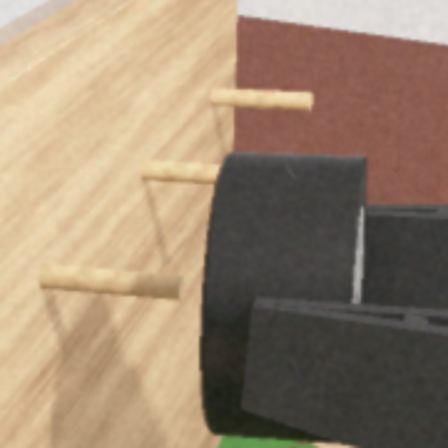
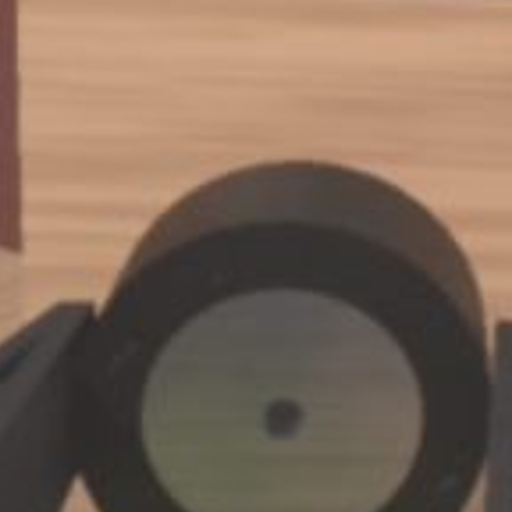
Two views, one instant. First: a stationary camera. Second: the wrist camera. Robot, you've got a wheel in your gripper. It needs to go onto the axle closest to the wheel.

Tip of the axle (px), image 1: (182, 288)
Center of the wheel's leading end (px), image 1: (219, 293)
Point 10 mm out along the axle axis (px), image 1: (244, 293)
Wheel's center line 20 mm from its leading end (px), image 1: (348, 300)
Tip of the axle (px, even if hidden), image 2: (319, 315)
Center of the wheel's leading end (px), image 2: (300, 335)
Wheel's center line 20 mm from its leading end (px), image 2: (284, 413)
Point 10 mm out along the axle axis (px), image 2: (308, 350)
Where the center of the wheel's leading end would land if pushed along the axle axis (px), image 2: (307, 314)
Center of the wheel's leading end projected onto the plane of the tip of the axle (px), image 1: (180, 290)

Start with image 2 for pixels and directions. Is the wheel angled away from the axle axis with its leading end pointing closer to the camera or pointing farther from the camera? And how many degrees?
Farther, 1°

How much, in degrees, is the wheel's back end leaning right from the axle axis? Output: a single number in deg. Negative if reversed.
3

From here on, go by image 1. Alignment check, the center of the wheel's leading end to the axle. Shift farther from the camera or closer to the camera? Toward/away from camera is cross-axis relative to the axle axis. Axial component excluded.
Farther
